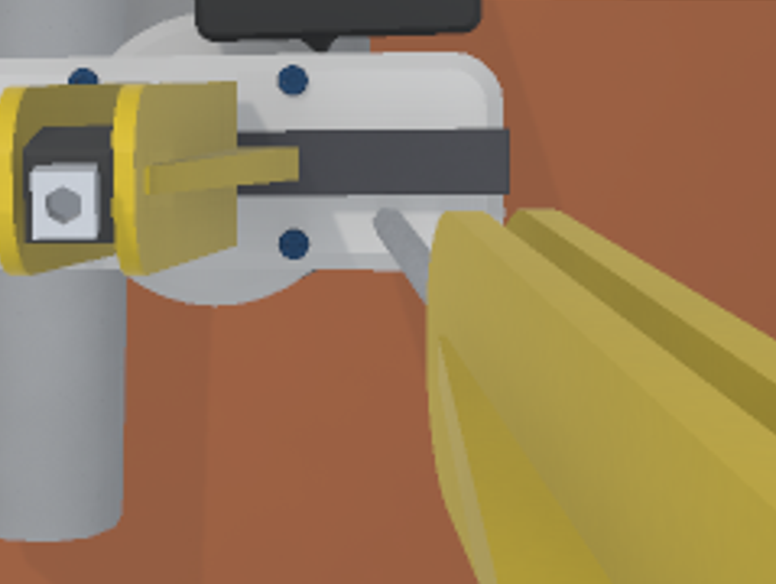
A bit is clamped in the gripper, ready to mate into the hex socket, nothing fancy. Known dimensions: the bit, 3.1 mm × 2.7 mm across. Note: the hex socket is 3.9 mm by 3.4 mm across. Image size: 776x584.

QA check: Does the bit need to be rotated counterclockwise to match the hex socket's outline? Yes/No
No
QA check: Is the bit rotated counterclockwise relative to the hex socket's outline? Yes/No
Yes
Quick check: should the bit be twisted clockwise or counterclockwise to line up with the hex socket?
clockwise
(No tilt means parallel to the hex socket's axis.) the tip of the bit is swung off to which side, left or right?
left
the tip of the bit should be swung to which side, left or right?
right
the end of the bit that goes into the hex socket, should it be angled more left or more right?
right
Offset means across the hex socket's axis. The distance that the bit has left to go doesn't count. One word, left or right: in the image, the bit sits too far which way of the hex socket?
right
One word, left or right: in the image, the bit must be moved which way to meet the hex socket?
left
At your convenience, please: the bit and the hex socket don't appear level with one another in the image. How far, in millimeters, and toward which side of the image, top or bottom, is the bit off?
Toward the bottom, 1.2 mm
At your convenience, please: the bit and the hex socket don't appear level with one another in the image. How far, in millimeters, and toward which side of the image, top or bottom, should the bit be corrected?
Toward the top, 1.2 mm
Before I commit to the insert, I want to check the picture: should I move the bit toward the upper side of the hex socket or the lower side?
Move it toward the upper side in the picture.
